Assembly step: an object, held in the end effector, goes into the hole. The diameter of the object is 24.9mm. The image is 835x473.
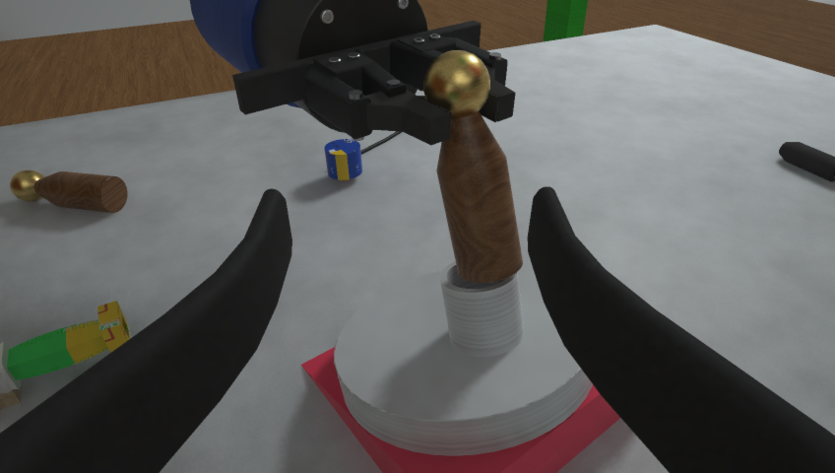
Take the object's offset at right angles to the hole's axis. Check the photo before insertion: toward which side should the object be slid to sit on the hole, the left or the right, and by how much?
The left, 5 mm

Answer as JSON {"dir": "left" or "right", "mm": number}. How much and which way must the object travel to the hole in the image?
{"dir": "left", "mm": 5}

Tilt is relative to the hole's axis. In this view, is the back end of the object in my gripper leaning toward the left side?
Yes

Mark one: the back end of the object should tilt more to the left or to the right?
right

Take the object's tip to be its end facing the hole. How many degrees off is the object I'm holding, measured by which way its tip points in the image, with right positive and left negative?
3°

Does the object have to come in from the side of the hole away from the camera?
No
